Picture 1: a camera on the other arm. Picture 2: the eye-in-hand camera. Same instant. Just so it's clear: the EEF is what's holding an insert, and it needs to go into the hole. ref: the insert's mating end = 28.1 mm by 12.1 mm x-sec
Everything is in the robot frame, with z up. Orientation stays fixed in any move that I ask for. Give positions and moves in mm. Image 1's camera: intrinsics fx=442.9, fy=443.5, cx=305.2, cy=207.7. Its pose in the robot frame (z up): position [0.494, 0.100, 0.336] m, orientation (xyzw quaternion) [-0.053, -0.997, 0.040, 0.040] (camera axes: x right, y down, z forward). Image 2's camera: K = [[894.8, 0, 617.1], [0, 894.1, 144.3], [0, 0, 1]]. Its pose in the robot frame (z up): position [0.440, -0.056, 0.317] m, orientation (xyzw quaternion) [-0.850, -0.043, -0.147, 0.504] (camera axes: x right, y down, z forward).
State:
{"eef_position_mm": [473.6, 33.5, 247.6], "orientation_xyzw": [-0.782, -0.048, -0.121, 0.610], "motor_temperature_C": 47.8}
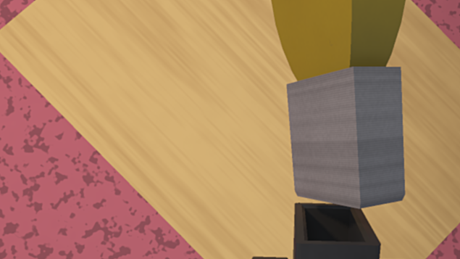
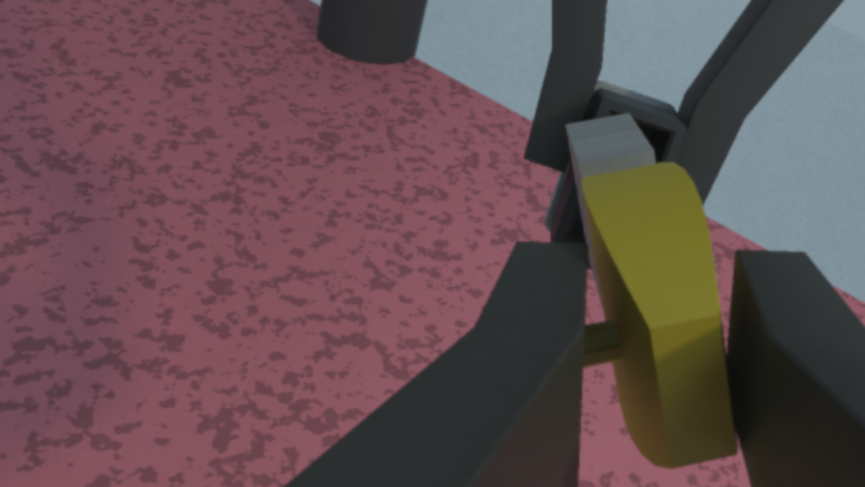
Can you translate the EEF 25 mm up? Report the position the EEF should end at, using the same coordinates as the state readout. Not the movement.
[473.6, 33.5, 272.6]
